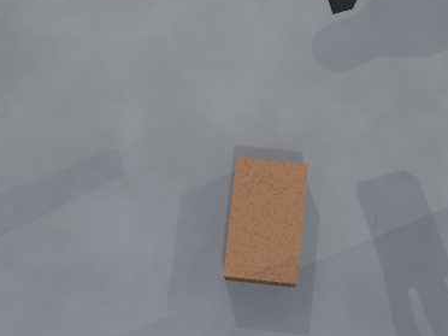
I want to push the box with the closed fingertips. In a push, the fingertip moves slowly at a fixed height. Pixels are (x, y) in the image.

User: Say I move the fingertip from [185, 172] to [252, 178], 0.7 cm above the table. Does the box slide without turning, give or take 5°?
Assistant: No
